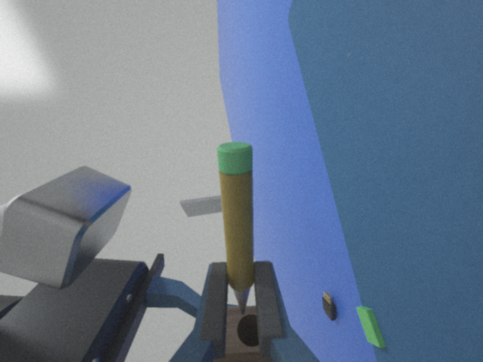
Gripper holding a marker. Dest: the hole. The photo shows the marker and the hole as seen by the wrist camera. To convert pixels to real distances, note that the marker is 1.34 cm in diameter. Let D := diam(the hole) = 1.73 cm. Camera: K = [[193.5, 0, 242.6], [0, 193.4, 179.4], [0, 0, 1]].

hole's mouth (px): (251, 329)
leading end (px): (243, 313)
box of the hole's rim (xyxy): [237, 314, 266, 346]
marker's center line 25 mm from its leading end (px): (241, 283)
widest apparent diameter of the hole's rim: 33 px
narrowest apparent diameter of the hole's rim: 29 px
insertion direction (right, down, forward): [0.03, 0.91, 0.41]
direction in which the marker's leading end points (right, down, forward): [0.03, 0.92, 0.40]
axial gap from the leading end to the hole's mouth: 12.0 mm
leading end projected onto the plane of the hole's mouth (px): (243, 326)
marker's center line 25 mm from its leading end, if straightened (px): (241, 283)
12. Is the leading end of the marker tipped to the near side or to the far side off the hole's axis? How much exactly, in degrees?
1° to the near side
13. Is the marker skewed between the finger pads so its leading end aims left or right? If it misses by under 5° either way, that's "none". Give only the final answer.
none
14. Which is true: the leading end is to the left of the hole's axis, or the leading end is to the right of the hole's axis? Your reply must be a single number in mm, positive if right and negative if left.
-4.7
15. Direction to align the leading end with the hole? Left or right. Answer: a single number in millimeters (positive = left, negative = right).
-4.7
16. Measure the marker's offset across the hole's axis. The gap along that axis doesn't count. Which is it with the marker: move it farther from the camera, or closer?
Move it closer to the camera, 1.7 mm.
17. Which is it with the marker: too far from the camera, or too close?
Too far from the camera, 1.7 mm.
